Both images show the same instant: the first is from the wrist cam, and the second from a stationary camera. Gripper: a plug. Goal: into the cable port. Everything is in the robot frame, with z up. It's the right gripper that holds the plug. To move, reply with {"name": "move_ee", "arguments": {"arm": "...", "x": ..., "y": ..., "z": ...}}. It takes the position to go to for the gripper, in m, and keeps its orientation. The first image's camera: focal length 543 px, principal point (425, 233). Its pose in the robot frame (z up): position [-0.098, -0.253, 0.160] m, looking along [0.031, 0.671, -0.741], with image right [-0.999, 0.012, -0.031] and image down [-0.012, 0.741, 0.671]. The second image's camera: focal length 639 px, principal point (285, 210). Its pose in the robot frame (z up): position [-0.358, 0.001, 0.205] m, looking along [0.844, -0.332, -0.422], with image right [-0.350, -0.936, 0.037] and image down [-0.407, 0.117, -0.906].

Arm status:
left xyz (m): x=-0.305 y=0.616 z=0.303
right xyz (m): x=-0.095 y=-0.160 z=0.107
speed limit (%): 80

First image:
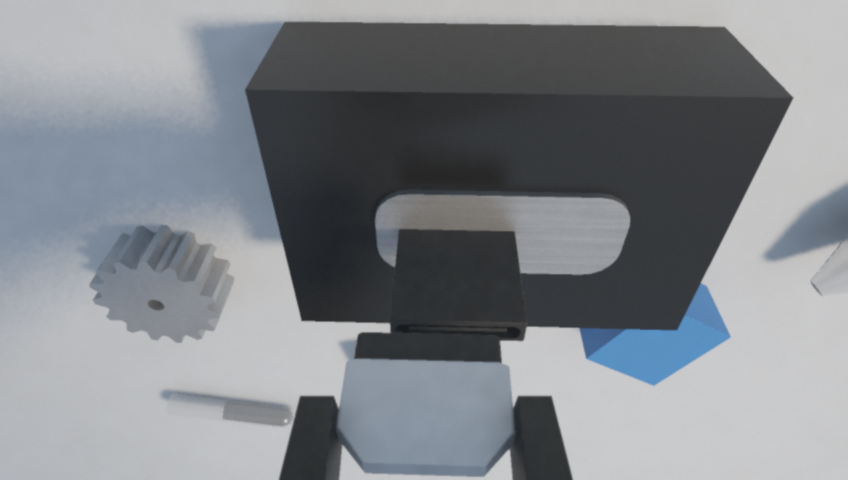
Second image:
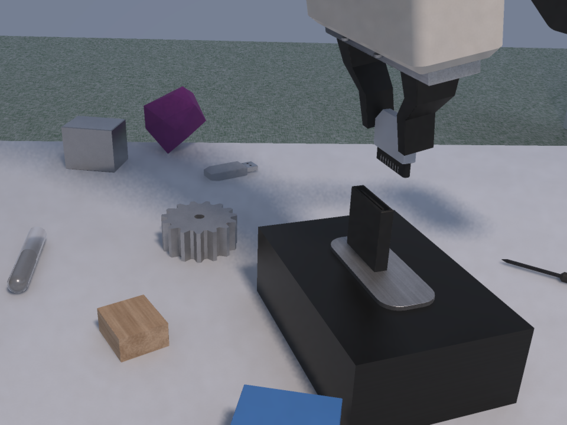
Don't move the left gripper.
{"name": "move_ee", "arguments": {"arm": "left", "x": -0.305, "y": 0.616, "z": 0.303}}
